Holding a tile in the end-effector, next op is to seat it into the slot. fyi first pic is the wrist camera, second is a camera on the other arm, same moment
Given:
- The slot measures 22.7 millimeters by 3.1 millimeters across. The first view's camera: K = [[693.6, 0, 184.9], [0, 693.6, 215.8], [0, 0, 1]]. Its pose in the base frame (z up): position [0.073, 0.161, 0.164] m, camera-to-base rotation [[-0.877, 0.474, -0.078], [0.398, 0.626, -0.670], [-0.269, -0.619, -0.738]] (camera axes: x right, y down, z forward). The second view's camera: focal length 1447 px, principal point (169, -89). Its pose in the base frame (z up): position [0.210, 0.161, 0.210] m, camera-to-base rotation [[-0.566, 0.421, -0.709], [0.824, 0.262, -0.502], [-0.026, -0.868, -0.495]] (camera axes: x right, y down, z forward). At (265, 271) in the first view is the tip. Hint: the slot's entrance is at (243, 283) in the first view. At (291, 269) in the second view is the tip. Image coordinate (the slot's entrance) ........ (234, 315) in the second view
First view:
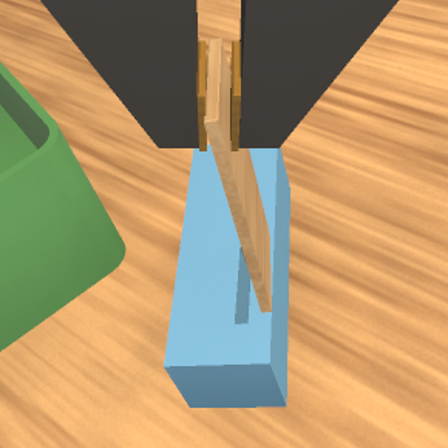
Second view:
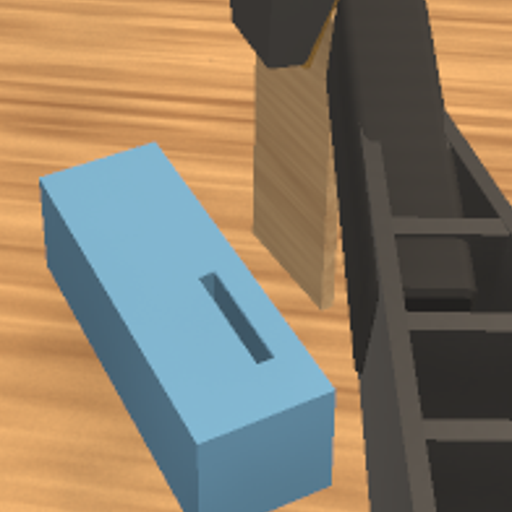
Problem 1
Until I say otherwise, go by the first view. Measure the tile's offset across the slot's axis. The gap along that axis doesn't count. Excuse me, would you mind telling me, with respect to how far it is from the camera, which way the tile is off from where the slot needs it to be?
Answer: Too near the camera

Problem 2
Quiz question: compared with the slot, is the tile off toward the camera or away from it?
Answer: Toward it

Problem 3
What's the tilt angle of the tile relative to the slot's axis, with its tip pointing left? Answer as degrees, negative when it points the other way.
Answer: +2

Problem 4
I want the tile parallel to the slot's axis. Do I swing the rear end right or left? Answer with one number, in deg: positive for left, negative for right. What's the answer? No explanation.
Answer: +2

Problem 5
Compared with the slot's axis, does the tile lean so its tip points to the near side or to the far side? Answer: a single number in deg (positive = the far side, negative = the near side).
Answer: -1

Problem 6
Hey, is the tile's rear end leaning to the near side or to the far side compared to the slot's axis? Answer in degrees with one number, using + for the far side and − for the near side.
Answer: +1

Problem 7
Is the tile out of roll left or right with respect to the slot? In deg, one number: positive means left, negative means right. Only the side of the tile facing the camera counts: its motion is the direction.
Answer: -3

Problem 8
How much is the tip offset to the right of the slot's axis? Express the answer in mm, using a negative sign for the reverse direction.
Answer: +6

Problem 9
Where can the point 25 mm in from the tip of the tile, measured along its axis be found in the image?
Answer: (246, 199)

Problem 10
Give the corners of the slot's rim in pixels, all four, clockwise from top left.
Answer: (239, 246), (251, 245), (247, 322), (234, 323)

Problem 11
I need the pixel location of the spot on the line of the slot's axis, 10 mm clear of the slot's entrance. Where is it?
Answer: (234, 259)

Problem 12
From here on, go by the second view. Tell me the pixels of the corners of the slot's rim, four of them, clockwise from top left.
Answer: (198, 276), (213, 271), (273, 357), (257, 363)

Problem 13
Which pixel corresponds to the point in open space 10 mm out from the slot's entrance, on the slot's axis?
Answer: (234, 273)

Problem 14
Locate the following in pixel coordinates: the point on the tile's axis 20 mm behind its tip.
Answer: (294, 175)

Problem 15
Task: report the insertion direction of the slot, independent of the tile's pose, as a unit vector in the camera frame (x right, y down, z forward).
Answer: [0.03, 0.87, 0.50]

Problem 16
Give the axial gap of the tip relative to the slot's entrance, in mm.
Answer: 12

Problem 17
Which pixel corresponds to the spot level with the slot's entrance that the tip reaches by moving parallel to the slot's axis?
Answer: (290, 321)

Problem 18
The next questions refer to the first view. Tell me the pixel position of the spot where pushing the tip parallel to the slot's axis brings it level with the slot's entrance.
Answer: (275, 300)

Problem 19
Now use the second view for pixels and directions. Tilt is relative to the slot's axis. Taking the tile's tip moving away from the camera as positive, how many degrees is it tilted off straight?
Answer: -2°

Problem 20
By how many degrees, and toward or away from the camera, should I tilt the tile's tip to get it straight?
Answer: 2 degrees, away from the camera.

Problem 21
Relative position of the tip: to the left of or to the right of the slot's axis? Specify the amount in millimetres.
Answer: 10 mm right
